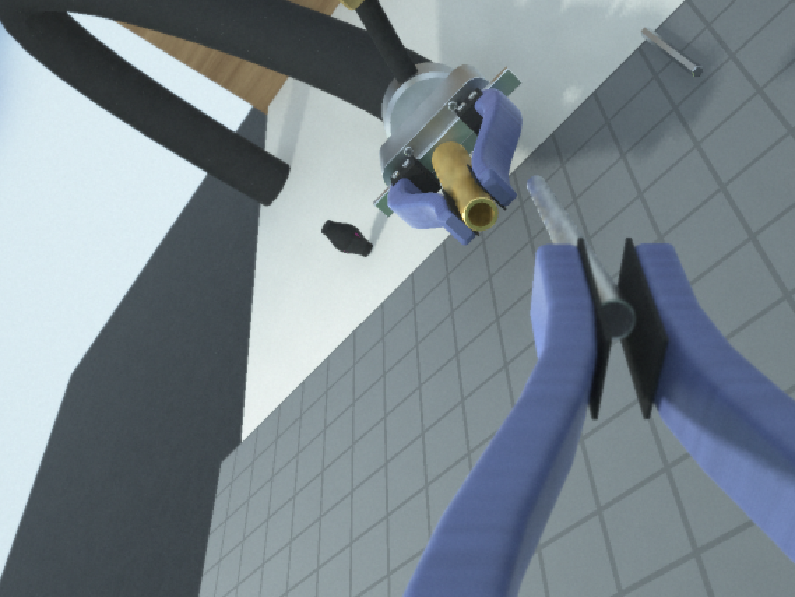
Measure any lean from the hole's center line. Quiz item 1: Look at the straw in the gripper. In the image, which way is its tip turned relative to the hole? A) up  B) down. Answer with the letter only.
B
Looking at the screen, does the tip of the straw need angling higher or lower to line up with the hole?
Higher
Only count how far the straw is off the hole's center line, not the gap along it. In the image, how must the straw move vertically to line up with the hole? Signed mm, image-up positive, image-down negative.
-18 mm
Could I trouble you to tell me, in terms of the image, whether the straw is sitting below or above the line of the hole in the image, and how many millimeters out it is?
Above, 18 mm
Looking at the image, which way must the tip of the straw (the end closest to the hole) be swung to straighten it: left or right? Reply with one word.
left
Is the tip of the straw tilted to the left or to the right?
The tip is tilted to the right.
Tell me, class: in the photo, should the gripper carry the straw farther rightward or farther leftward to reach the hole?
It should carry it farther leftward.
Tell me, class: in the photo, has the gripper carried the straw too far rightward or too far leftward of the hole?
It has carried it too far rightward.
